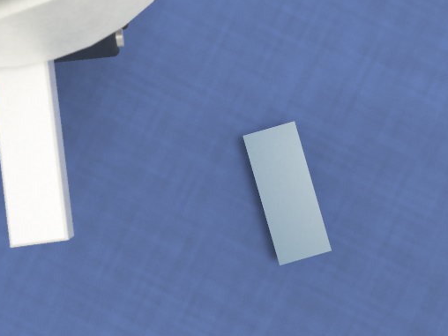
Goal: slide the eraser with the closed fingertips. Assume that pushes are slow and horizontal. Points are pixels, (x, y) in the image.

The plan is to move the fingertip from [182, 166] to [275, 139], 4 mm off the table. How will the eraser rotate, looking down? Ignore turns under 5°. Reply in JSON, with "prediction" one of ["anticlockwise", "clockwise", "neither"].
{"prediction": "clockwise"}
